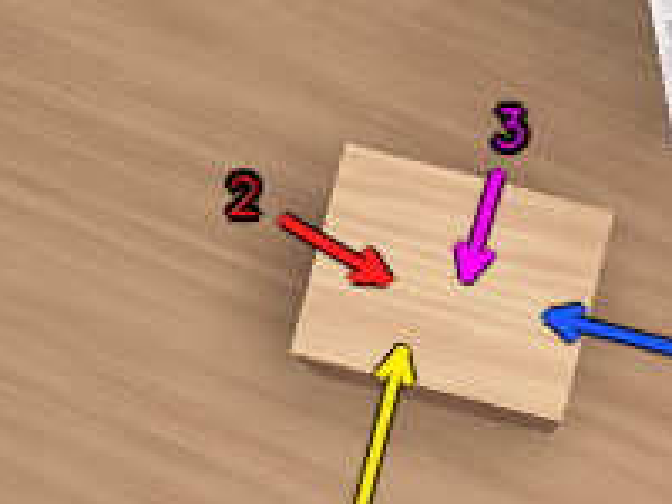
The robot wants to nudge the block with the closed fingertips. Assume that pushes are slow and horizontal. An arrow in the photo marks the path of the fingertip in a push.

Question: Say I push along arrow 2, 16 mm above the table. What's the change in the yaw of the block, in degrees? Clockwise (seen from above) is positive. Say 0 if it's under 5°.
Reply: 0
